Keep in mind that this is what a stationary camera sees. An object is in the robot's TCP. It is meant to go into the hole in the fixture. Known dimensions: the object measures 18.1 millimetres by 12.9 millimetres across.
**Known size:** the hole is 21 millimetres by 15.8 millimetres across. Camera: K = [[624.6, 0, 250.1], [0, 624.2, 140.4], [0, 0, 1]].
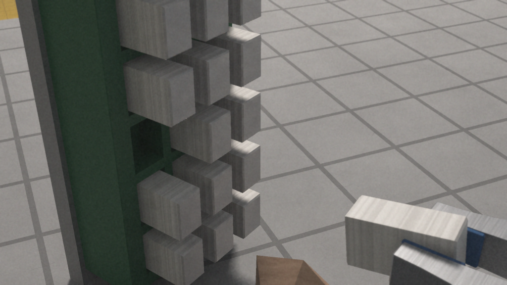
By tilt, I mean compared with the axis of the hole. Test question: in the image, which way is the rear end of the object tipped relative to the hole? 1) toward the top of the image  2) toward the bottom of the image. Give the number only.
1

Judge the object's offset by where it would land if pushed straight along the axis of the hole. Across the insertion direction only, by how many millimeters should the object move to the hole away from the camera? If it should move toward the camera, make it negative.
-1 mm

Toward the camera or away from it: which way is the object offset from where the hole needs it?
Away
